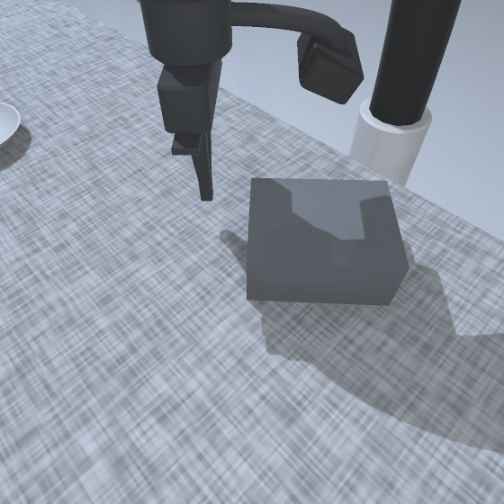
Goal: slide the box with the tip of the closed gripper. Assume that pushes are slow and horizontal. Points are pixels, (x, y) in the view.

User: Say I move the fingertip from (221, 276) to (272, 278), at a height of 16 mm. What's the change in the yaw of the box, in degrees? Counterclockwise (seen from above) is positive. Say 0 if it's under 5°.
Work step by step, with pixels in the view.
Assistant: In the view, it goes mostly right.
The center of mass is at (317, 239). Projected to the push's height, it's at (315, 248).
The push's line passes below the center of mass.
Pushing right, below the center of mass, turns it counterclockwise.
Answer: 8
